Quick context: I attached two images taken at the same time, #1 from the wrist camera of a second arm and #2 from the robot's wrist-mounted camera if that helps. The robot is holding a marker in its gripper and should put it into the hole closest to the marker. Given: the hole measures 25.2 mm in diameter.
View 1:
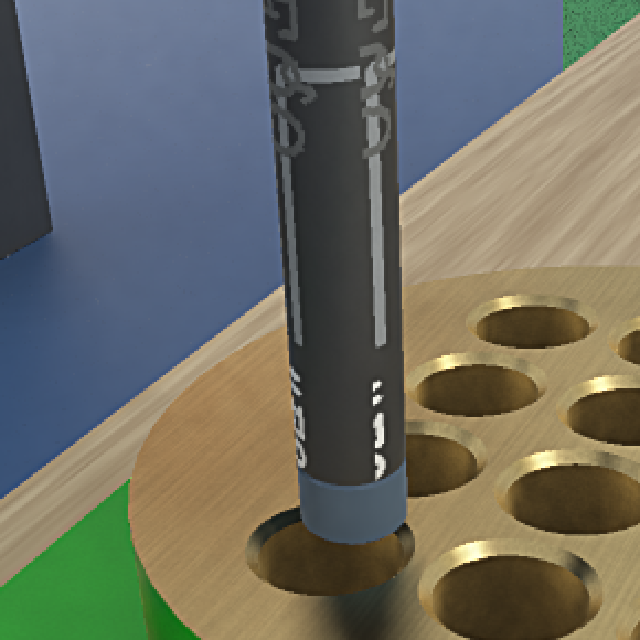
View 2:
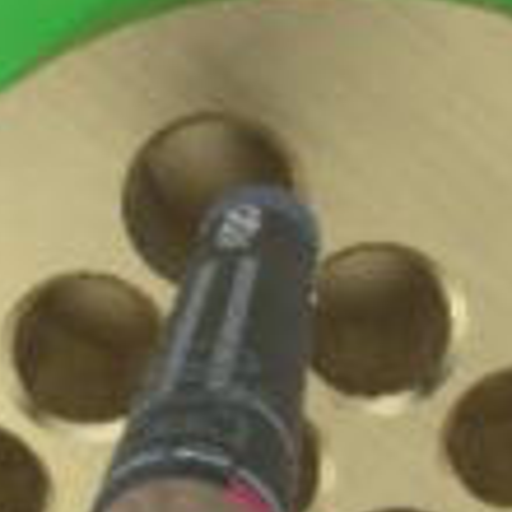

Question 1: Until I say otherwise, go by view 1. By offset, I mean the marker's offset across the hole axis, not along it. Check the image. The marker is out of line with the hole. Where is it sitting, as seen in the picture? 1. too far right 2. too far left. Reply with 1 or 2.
1
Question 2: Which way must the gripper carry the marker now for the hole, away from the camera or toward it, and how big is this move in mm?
Toward the camera, 7.9 mm.
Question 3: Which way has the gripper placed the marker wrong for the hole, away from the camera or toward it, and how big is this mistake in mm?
Away from the camera, 7.9 mm.
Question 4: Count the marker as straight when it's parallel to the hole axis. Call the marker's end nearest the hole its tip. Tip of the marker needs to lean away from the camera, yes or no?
No
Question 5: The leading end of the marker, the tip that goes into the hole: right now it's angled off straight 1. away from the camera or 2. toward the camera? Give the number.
1
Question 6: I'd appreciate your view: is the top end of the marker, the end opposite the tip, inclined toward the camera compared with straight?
Yes
